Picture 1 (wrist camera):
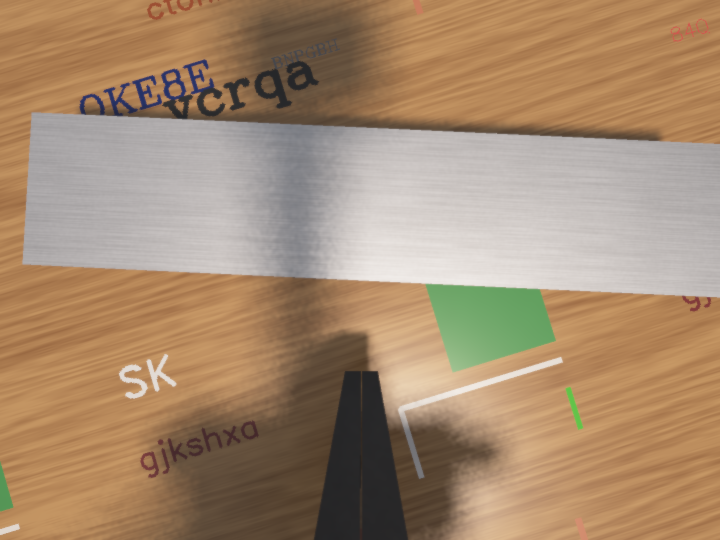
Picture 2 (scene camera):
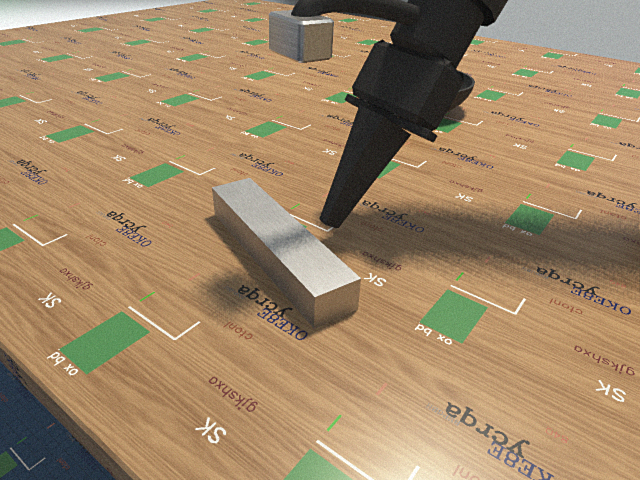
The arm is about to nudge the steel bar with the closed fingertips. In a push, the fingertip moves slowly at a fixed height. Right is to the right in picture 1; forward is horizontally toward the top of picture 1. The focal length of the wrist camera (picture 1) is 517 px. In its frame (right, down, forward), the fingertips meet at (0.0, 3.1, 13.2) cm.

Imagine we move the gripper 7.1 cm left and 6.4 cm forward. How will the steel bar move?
It slides, and turns clockwise by about 20° (seen from above).
